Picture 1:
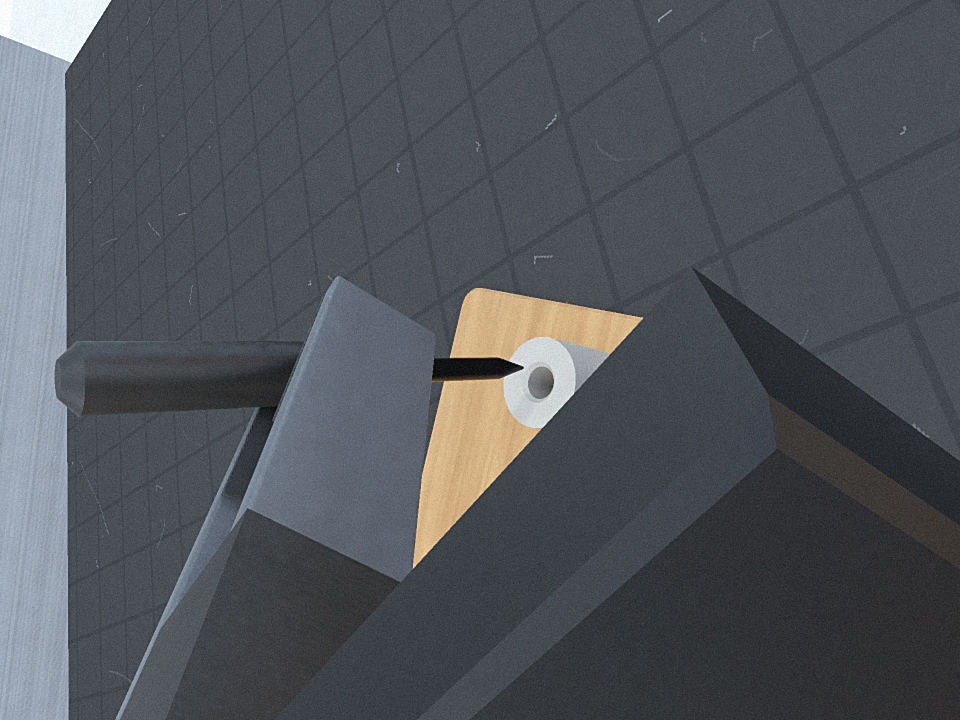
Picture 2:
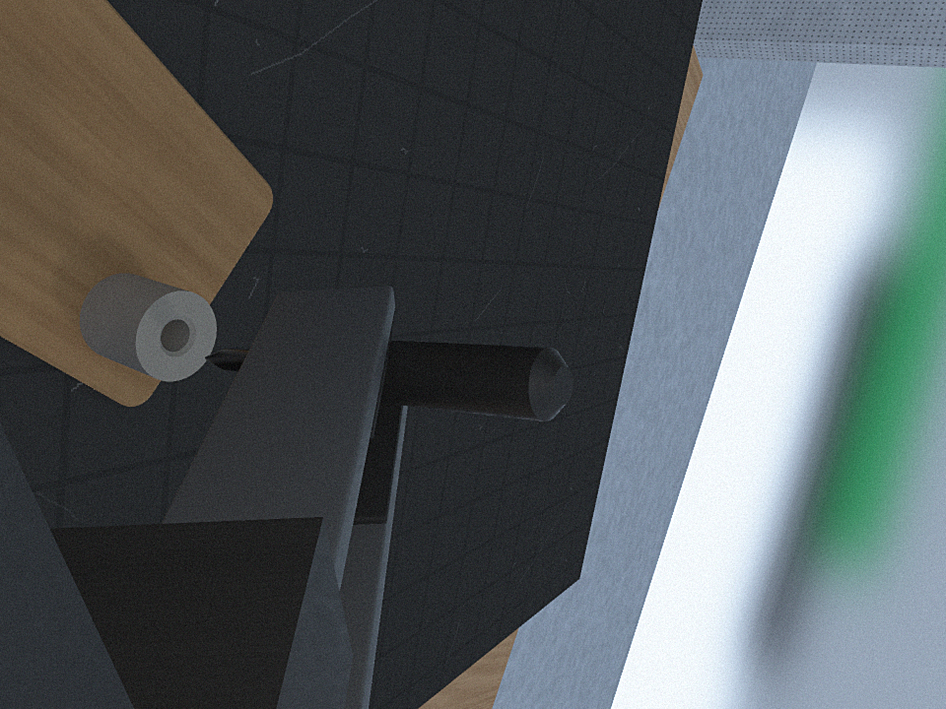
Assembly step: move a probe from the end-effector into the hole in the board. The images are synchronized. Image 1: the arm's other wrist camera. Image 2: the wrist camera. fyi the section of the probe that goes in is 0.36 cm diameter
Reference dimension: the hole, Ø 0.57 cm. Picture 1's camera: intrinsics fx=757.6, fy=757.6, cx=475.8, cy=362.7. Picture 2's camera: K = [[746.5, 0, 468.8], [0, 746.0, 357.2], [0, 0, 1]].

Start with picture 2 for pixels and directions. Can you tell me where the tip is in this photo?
[206, 357]
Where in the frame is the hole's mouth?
[178, 336]
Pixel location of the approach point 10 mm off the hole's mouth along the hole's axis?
[216, 350]
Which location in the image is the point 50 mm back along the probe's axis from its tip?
[440, 376]
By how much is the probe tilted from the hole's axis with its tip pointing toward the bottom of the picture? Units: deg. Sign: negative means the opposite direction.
9.6
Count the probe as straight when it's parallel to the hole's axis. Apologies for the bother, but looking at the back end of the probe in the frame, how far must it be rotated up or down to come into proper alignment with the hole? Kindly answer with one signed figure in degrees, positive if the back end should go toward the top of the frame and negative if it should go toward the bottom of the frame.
-9.6°
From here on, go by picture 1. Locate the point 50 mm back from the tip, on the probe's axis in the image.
[218, 375]
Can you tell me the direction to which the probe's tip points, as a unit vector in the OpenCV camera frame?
[0.80, -0.02, 0.60]
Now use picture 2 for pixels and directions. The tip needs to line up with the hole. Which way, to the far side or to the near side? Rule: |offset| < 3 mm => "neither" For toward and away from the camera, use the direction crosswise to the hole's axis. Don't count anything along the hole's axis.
neither
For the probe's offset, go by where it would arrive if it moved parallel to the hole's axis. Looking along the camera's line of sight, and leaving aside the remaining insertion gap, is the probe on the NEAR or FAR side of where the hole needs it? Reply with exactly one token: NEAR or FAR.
FAR
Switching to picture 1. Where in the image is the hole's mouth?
[538, 382]
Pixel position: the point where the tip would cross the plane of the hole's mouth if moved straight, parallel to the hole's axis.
[546, 372]
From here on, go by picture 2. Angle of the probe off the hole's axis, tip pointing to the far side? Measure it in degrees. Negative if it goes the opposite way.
8.0
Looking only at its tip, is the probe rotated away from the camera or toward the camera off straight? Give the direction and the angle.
Away from the camera, 8.0°
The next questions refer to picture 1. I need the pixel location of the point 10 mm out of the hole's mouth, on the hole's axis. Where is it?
[499, 375]
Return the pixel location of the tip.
[522, 367]
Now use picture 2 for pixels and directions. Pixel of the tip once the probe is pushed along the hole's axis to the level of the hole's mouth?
[182, 348]
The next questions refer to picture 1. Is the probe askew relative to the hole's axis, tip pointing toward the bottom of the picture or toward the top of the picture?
Up
